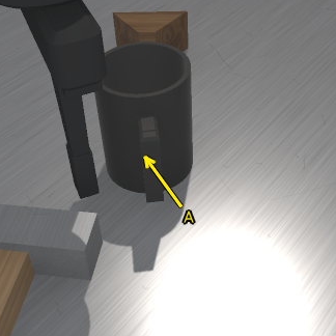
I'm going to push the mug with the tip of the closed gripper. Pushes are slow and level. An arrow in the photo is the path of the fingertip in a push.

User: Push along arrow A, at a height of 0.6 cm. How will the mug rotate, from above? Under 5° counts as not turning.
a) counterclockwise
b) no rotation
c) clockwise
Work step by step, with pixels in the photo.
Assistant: The push goes from (180, 205) to (145, 157).
In the photo, it goes mostly up.
The center of mass is at (146, 128). Projected to the push's height, it's at (149, 161).
The push's line passes through the center of mass.
Pushing up, through the center of mass, slides it with almost no turn.
Answer: b
